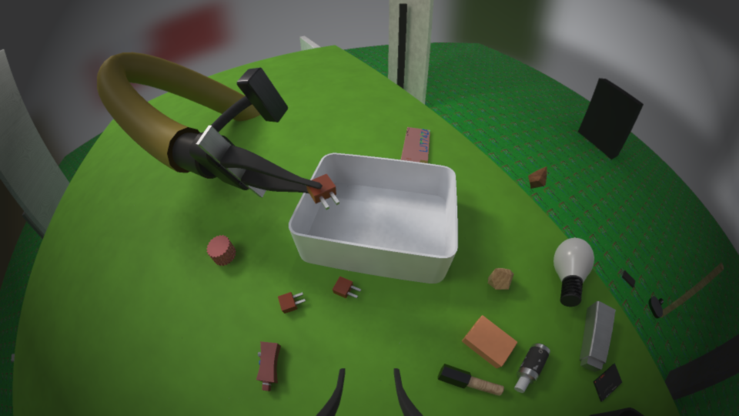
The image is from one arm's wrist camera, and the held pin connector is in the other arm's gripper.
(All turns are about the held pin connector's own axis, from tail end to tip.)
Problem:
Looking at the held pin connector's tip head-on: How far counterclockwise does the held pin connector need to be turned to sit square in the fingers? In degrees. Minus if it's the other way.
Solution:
+21
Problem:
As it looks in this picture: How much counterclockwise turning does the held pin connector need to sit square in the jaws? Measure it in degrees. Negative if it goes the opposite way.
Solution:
+21
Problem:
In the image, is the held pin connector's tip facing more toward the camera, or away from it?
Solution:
Toward
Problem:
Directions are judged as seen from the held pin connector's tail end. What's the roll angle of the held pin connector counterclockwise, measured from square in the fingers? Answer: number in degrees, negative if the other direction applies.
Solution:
+21
